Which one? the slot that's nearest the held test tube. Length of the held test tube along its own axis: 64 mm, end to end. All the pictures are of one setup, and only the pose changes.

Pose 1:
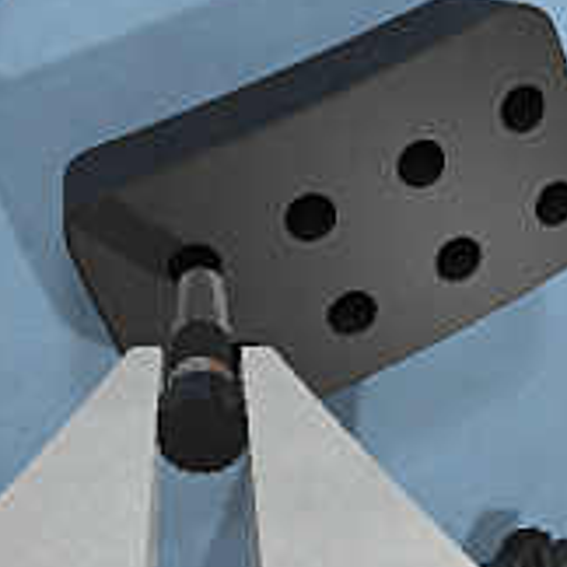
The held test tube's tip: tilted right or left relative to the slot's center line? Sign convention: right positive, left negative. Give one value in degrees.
+6
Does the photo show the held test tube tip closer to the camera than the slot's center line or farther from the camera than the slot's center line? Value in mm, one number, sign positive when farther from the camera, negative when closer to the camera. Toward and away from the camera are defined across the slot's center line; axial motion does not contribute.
+1

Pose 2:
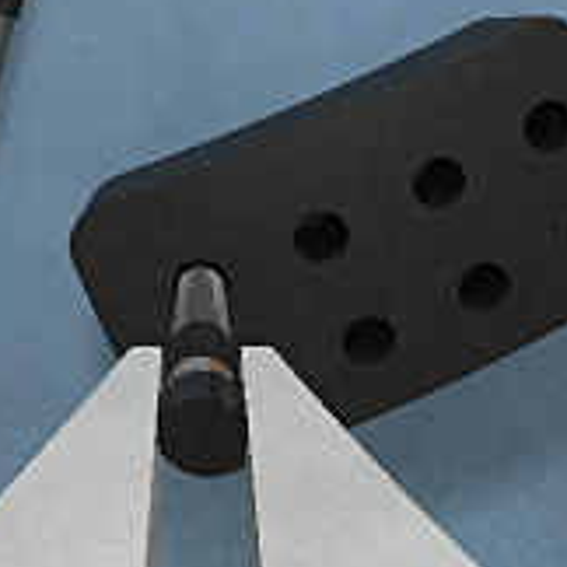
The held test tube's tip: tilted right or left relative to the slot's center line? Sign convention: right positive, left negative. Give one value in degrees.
0
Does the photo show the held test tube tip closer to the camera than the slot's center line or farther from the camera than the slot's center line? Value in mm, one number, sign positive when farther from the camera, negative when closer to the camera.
0

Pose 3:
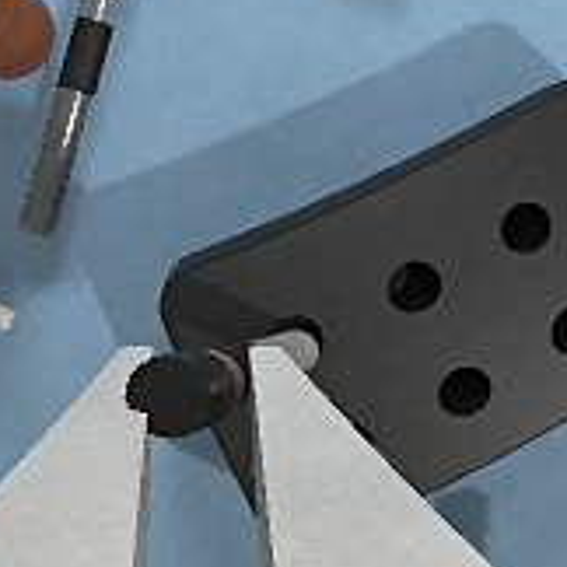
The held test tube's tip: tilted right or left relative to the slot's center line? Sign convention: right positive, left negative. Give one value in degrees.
+18
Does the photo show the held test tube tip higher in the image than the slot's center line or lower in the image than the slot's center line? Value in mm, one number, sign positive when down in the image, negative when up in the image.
+2

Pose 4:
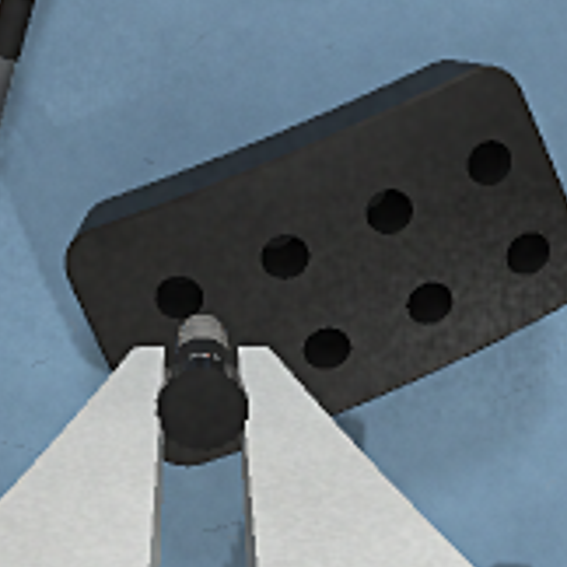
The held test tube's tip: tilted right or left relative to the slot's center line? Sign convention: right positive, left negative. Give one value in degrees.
+1
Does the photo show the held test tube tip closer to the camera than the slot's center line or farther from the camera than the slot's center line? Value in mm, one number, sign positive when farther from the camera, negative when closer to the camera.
-1
